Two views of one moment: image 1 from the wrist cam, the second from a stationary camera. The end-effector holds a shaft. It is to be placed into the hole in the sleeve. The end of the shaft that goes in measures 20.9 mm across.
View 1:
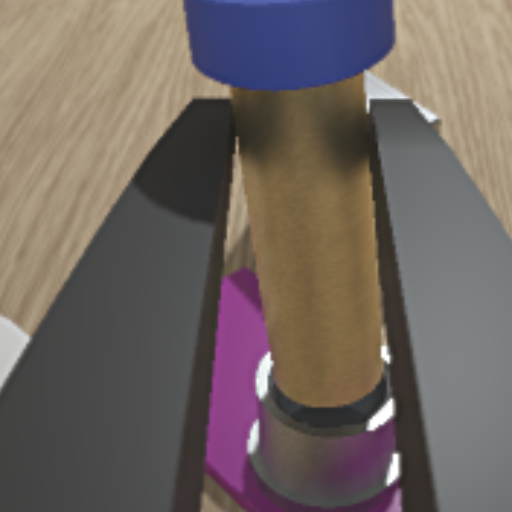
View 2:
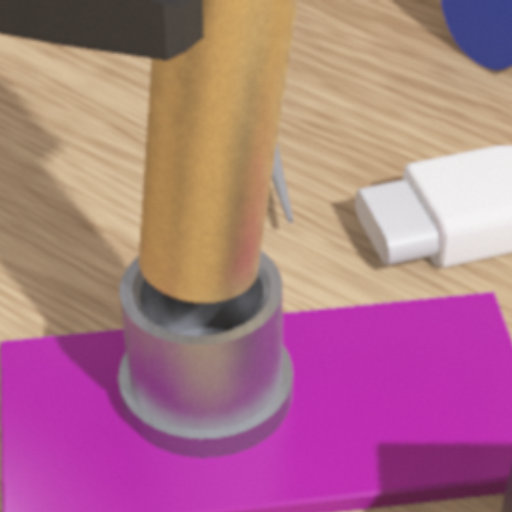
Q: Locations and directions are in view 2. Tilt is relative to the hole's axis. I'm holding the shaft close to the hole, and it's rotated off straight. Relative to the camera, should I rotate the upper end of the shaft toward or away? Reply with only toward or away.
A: toward
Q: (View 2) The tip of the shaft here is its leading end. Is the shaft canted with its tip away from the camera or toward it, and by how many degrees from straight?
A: Tip toward the camera, 2.3°
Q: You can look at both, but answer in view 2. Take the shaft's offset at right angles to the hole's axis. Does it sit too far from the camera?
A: Yes.
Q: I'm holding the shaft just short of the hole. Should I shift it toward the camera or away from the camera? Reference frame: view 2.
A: I should shift it toward the camera.
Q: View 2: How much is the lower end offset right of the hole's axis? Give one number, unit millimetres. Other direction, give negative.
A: 0
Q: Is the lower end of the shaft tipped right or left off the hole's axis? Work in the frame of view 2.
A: Left
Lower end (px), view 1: [328, 368]
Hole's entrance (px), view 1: [330, 380]
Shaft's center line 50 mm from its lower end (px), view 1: [304, 145]
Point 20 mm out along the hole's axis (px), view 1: [334, 310]
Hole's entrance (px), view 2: [201, 286]
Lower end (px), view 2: [198, 262]
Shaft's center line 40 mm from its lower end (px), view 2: [220, 57]
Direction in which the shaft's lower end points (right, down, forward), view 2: [-0.11, 0.68, 0.72]
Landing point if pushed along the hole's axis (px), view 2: [199, 283]
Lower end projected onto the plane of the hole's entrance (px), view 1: [327, 383]
